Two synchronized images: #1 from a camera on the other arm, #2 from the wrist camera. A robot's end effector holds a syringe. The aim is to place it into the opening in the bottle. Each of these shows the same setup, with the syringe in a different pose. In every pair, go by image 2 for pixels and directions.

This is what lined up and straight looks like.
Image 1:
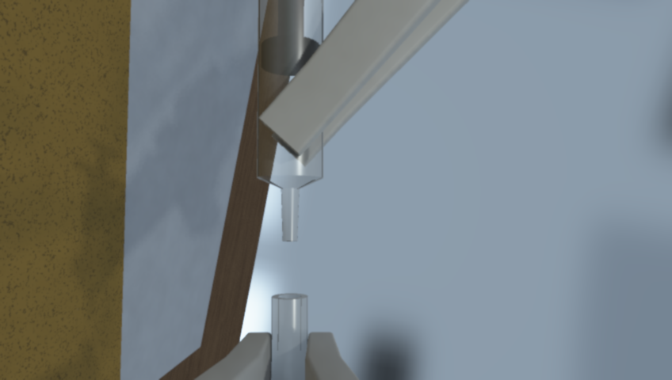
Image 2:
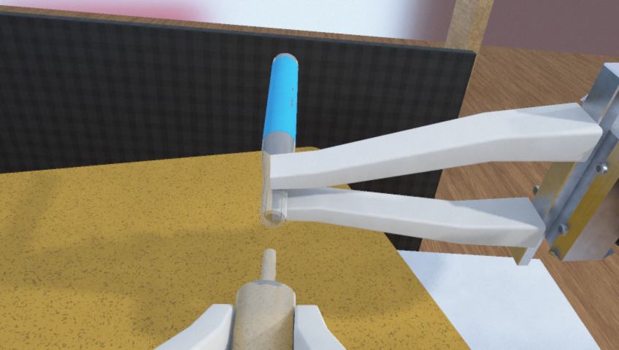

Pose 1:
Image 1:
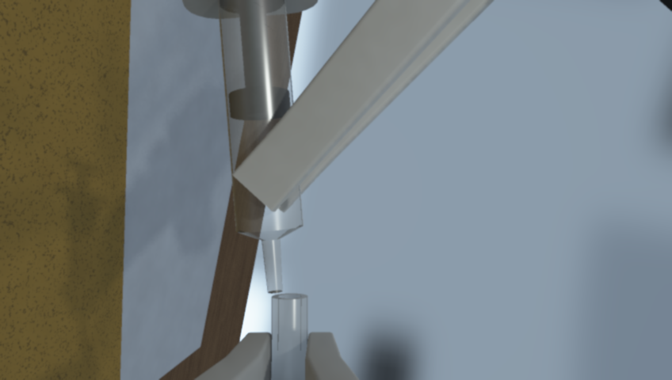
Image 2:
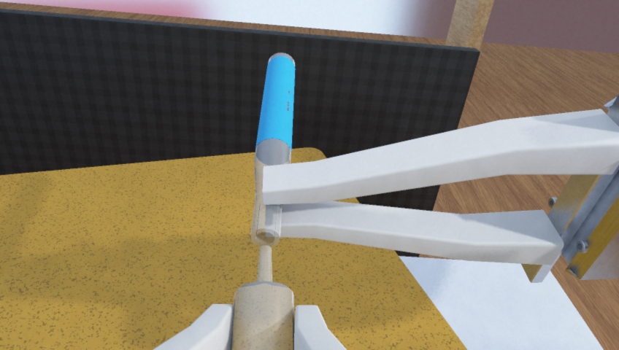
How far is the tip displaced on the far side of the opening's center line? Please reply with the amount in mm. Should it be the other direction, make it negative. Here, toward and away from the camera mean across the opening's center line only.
+4.1
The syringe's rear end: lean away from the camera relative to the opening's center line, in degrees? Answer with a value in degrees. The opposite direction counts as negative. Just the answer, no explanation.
+4
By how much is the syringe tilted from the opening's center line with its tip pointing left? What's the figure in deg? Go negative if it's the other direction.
+3
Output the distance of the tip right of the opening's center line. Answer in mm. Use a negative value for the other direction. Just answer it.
+0.3

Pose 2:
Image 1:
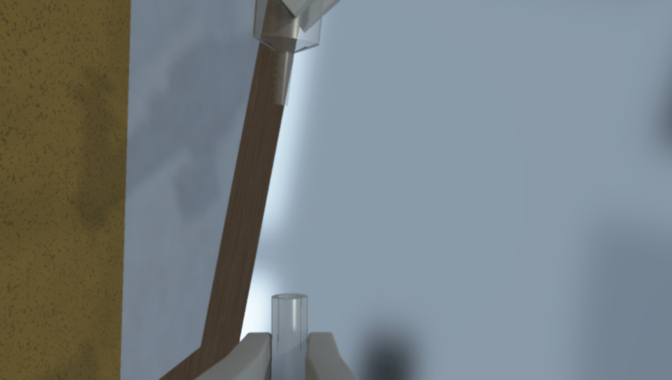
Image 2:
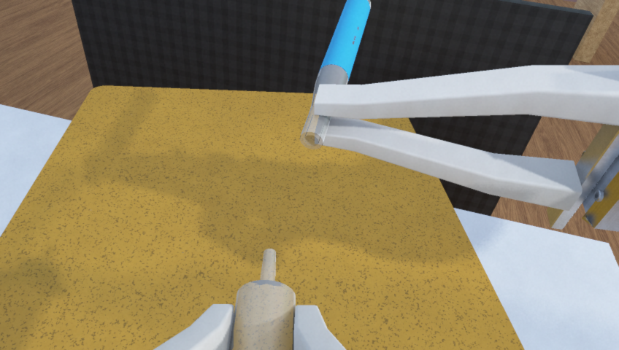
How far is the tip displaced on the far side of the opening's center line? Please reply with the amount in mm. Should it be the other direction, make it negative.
+3.4
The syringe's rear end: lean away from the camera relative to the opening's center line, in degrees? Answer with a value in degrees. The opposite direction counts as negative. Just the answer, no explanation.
-10
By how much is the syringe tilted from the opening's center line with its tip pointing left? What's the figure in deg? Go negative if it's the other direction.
+12
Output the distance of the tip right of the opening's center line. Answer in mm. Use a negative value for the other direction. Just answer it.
-0.9

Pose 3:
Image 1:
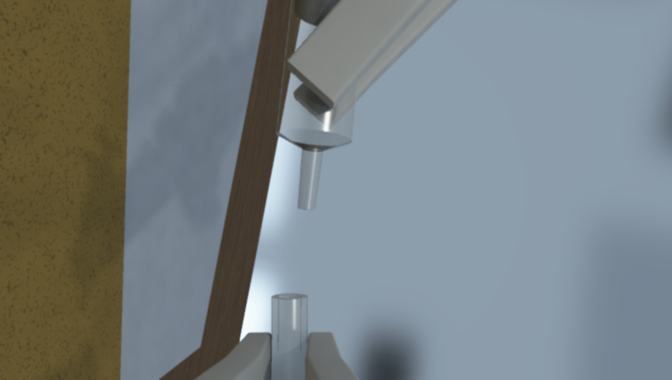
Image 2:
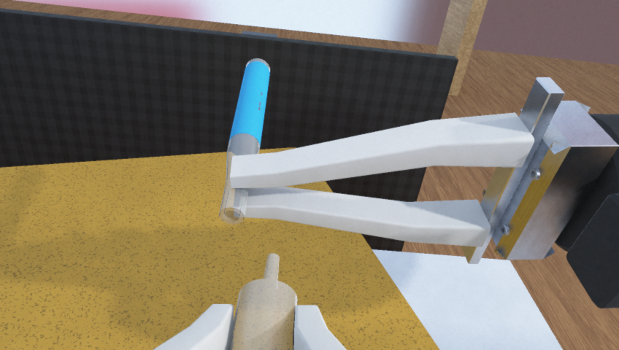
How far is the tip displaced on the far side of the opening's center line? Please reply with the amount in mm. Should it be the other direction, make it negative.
-7.7
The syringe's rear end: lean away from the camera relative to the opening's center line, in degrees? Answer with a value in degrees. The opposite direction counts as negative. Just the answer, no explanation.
-6
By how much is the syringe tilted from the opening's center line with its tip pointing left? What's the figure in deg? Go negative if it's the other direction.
-3
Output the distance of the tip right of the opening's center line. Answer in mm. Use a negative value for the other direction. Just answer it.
+17.3

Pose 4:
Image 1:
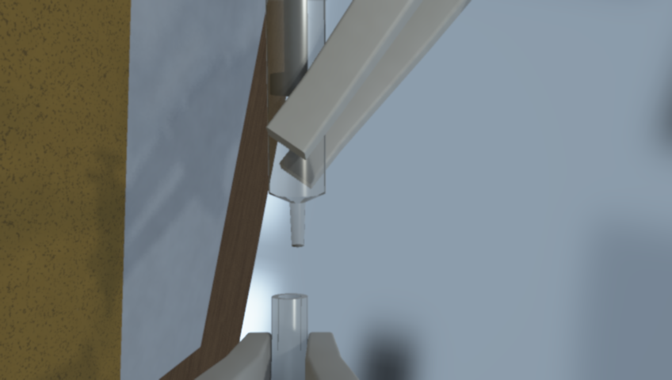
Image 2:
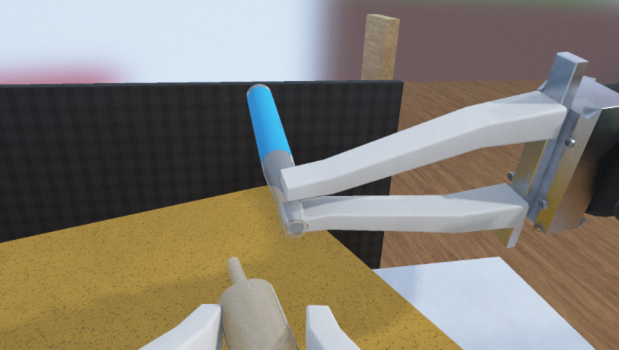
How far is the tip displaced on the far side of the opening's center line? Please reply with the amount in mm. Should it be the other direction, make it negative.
-2.4
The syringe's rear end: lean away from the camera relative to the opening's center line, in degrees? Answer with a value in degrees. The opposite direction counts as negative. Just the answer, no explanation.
+1
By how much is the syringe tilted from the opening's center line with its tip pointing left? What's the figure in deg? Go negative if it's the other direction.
+10
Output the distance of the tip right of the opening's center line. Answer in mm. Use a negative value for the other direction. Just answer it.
-24.5
